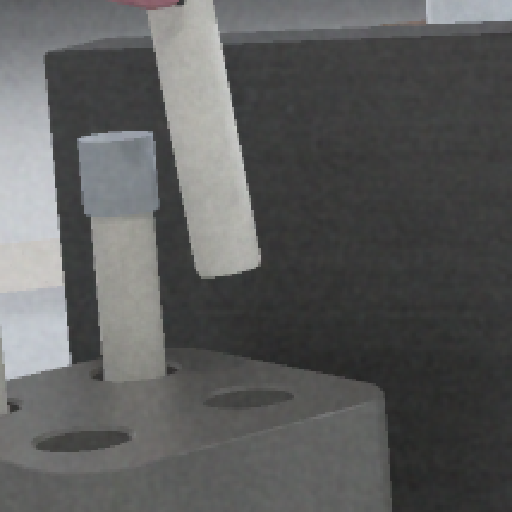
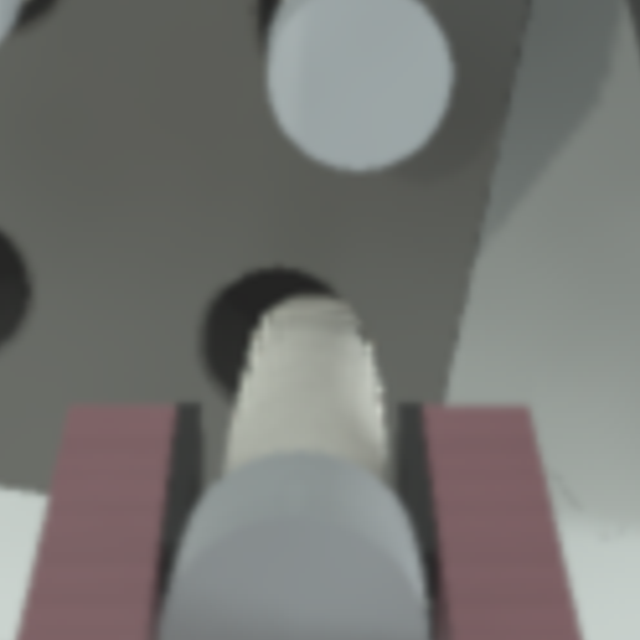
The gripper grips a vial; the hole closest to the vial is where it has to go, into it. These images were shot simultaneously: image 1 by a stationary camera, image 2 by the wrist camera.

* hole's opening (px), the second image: (278, 341)
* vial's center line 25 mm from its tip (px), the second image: (308, 421)
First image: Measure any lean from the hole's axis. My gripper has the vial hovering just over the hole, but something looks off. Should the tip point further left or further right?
Further left.
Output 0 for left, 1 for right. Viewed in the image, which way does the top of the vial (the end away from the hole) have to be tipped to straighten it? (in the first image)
1
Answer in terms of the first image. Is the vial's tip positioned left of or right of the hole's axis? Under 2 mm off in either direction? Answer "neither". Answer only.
neither
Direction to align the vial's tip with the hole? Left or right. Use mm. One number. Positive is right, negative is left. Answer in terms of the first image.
1.4
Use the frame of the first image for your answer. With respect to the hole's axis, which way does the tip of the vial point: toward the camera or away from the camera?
toward
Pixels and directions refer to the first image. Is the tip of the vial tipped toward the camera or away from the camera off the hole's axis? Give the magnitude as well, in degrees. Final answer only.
3 degrees toward
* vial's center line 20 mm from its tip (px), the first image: (206, 147)
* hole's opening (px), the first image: (248, 396)
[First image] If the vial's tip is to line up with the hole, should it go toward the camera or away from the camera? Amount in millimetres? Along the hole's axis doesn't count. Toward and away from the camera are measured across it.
5.2 mm toward
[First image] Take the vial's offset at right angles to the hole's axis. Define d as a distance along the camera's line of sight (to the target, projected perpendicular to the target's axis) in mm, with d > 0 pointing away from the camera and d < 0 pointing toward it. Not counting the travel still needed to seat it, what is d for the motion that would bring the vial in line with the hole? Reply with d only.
-5.2
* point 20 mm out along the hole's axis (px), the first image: (238, 271)
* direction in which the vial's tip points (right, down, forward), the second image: [0.02, -0.28, 0.96]
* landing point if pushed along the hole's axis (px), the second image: (307, 295)
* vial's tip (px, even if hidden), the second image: (313, 354)
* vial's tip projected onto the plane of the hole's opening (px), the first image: (239, 389)
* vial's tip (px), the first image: (229, 270)
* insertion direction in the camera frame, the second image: [-0.02, -0.38, 0.92]
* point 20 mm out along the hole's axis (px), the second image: (280, 409)
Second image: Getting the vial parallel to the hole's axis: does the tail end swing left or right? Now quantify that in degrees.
2 degrees right
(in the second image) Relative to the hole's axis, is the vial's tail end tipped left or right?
left
